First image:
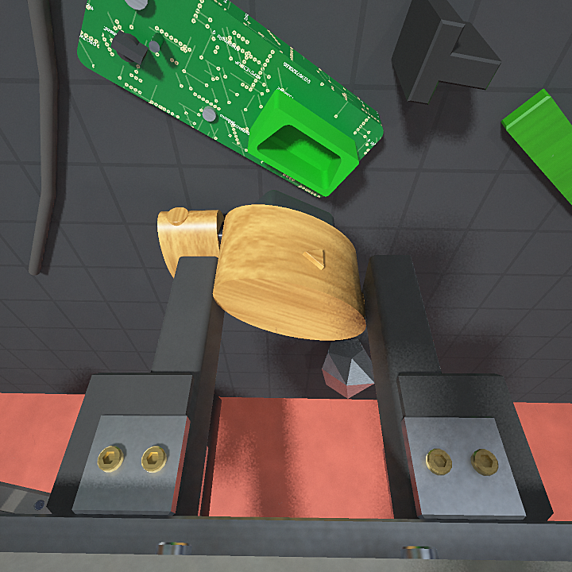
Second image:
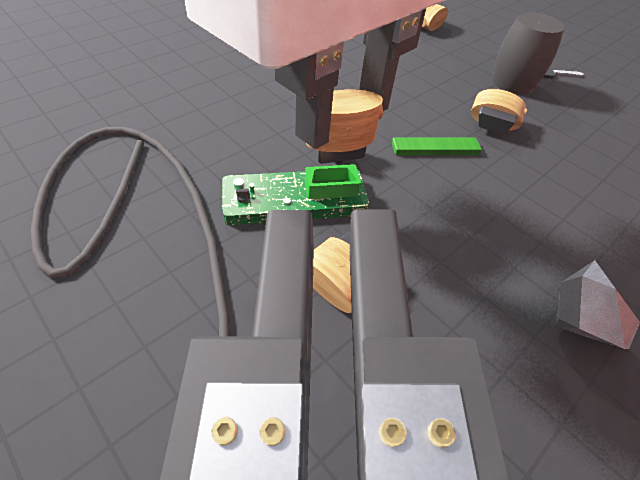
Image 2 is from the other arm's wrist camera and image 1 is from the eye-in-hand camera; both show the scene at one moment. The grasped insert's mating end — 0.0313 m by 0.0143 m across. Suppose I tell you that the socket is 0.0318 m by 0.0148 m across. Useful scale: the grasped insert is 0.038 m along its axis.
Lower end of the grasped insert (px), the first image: x=293, y=215
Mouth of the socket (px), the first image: x=303, y=156
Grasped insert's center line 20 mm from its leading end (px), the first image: x=293, y=261
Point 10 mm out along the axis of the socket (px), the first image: x=304, y=173
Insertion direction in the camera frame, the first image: [0.01, -0.79, 0.62]
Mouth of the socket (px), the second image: x=332, y=175
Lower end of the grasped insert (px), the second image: x=338, y=154
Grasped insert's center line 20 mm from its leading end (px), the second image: x=342, y=128
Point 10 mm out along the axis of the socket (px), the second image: x=334, y=164
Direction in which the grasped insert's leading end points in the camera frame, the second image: [-0.06, 0.63, 0.78]
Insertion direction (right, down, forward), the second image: [-0.06, 0.63, 0.78]
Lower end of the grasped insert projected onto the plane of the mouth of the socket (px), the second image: x=335, y=182
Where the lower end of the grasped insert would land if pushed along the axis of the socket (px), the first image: x=293, y=171

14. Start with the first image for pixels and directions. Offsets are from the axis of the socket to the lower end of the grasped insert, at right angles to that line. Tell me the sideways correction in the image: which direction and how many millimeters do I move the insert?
Right, 4.0 mm

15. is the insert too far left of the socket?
yes

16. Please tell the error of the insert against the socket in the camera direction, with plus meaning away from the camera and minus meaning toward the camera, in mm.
+6.1 mm

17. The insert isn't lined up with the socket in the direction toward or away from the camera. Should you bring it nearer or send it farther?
Nearer

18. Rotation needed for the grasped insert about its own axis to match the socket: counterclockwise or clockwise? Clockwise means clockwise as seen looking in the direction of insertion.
Clockwise

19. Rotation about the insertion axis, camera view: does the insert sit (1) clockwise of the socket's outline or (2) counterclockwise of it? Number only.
2
